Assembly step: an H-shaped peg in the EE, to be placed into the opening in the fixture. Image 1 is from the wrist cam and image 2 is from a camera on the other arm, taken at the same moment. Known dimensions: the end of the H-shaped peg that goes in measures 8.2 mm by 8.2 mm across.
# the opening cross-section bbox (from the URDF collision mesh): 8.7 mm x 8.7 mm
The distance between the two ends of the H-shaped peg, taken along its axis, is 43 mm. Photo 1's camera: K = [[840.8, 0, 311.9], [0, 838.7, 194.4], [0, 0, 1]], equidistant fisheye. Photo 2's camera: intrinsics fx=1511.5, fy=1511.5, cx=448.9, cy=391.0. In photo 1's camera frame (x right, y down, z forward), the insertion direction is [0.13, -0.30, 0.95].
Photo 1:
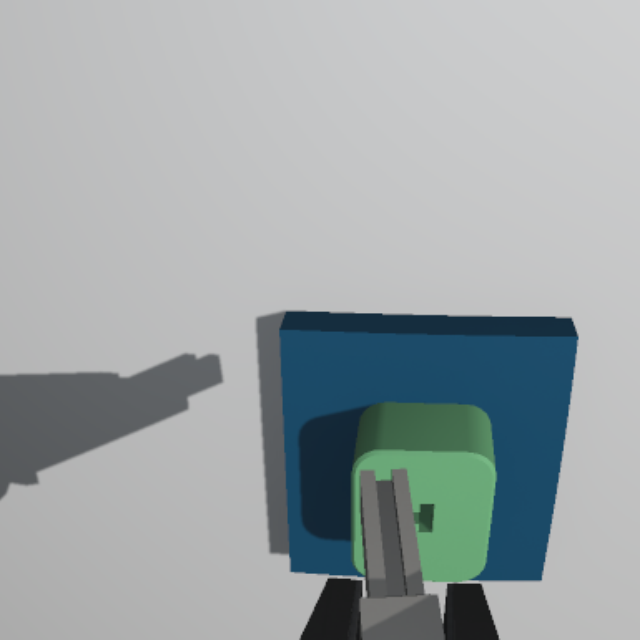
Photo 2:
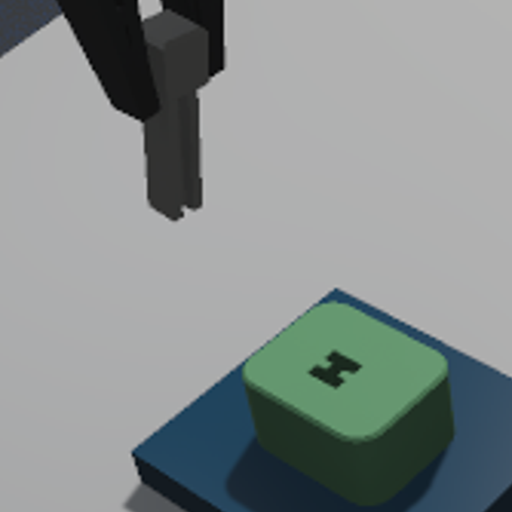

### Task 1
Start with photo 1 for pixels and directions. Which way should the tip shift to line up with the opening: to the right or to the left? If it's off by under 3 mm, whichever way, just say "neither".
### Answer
Right
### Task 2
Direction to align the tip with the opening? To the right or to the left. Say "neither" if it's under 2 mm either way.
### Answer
Right
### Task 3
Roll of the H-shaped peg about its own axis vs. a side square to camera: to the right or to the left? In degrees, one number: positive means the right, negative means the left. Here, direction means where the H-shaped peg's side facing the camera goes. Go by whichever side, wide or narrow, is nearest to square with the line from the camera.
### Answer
6
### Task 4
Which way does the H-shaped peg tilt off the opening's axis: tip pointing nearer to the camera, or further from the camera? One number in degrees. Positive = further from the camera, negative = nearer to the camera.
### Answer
-5
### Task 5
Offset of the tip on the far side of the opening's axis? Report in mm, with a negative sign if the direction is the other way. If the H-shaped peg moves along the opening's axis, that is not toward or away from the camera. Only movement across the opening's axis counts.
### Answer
-35.3
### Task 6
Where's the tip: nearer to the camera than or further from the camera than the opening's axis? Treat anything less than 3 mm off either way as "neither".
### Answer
Nearer
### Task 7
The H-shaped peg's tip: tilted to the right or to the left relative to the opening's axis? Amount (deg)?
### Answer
8° left
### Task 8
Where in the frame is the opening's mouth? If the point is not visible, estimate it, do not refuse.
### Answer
(413, 518)
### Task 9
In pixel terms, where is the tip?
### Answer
(382, 486)
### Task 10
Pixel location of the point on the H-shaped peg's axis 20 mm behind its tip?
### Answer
(391, 569)
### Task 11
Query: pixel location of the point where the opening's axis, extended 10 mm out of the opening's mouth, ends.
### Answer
(412, 546)
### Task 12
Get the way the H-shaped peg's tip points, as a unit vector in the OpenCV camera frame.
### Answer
[-0.01, -0.39, 0.92]
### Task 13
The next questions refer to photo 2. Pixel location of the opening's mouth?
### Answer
(334, 369)
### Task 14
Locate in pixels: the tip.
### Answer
(175, 206)
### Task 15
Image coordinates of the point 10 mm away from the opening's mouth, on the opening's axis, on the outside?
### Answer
(328, 336)
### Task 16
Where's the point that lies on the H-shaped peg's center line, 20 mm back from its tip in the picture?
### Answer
(171, 127)
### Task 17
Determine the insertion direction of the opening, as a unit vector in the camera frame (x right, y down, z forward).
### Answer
[0.08, 0.71, 0.70]
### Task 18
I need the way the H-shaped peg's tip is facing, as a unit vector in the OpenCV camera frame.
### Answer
[-0.08, 0.74, 0.67]
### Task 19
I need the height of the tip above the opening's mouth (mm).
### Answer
34.1
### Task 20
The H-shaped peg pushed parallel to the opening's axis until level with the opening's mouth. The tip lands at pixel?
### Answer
(205, 322)
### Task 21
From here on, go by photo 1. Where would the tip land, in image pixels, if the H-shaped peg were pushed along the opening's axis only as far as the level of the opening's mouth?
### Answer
(391, 389)
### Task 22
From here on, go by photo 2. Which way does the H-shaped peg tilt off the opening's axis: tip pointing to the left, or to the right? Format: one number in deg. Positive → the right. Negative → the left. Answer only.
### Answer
-9
